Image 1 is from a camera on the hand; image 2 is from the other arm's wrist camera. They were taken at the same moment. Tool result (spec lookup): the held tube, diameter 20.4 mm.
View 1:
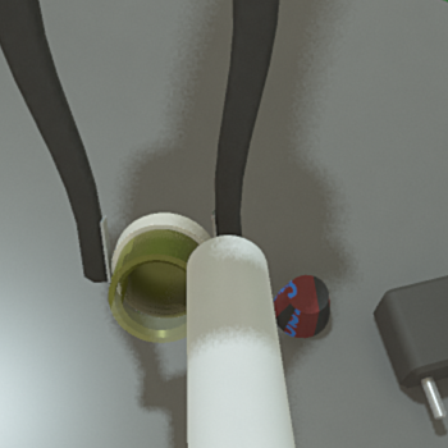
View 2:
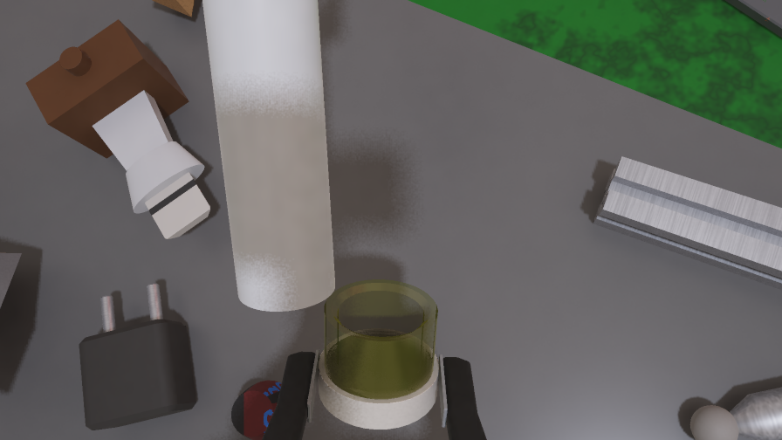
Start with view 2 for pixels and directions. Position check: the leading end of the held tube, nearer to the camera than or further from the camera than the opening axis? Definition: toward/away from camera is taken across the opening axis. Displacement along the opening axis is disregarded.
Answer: Nearer
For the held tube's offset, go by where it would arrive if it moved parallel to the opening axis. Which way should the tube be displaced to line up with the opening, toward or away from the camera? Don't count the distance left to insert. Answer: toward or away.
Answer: away
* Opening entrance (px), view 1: (158, 299)
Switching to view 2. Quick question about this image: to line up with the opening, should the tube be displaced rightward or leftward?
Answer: It should be displaced rightward.
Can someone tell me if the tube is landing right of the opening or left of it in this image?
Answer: It's landing left of it.
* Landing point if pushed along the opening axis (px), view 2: (288, 338)
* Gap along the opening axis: 12.8 mm
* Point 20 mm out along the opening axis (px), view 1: (151, 337)
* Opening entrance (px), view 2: (381, 307)
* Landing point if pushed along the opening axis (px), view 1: (228, 249)
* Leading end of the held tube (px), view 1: (227, 271)
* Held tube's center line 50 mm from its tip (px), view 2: (265, 44)
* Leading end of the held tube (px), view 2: (287, 288)
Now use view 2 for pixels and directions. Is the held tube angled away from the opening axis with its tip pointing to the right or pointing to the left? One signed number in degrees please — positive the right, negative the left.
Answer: 3.4
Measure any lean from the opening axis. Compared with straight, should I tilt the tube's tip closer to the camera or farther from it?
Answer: Farther from the camera.
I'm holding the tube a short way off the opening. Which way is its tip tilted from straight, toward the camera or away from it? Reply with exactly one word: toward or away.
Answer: toward
